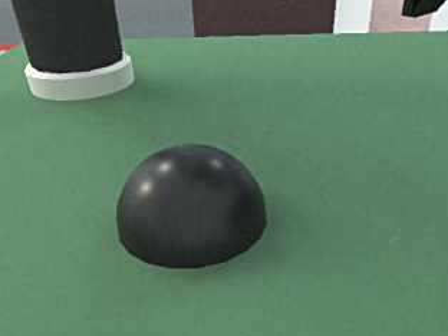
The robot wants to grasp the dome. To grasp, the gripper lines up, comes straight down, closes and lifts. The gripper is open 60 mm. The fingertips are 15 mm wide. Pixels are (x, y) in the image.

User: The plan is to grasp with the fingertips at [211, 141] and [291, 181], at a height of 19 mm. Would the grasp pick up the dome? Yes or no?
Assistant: No
